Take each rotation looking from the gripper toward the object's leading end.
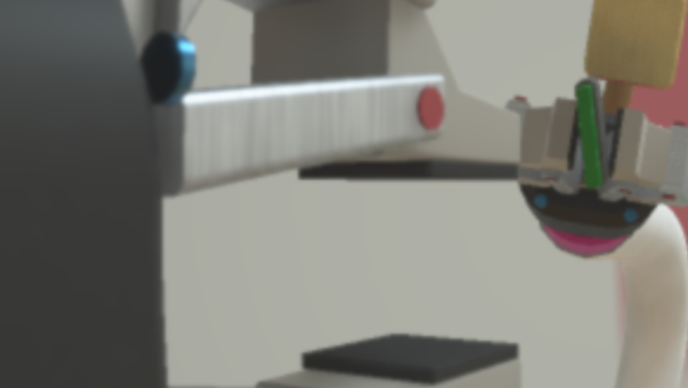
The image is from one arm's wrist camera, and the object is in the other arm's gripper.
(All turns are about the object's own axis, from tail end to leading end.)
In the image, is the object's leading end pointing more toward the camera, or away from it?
Toward
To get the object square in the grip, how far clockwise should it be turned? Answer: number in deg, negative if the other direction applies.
-15
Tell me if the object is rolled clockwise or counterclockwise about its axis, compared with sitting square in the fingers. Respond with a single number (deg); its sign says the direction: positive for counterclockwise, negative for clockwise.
-15
